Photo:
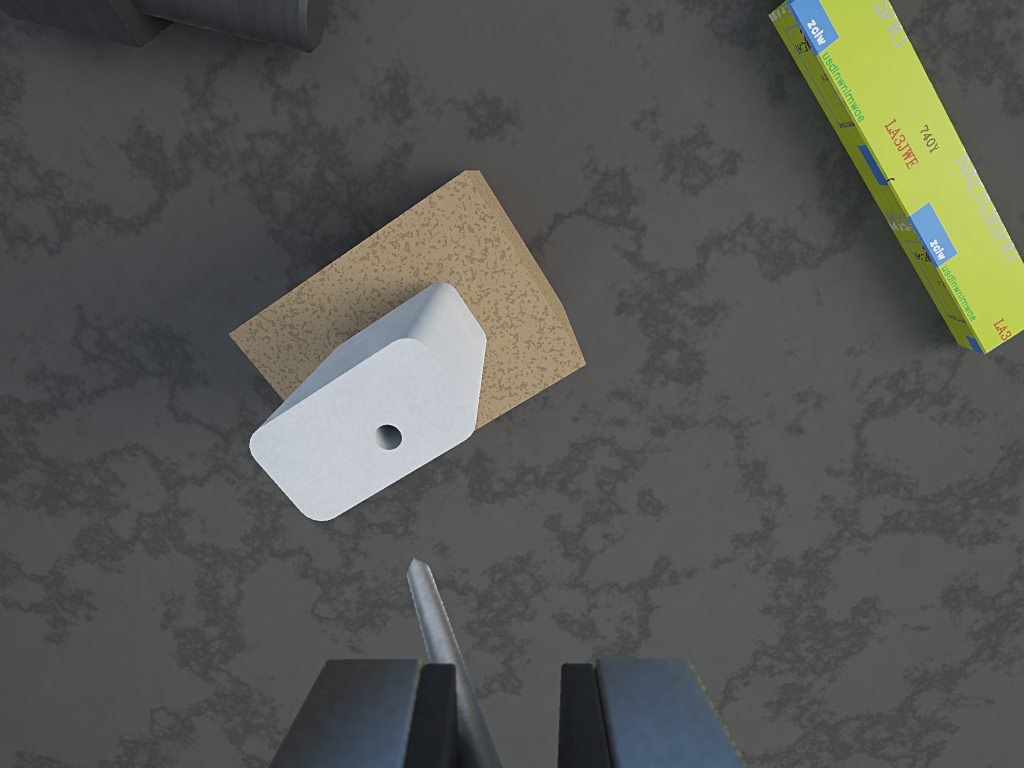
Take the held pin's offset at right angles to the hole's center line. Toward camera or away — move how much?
5.8 mm toward the camera.

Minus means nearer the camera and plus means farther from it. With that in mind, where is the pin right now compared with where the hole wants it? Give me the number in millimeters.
+5.8 mm

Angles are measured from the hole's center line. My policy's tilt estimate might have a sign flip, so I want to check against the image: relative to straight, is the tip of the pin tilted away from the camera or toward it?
The tip is tilted away from the camera.

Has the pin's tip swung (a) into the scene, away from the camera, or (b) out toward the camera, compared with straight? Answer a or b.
a

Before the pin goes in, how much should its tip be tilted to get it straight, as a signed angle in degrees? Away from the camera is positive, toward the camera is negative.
-17.6°

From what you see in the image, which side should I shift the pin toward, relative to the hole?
The left

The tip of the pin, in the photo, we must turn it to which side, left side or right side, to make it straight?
right
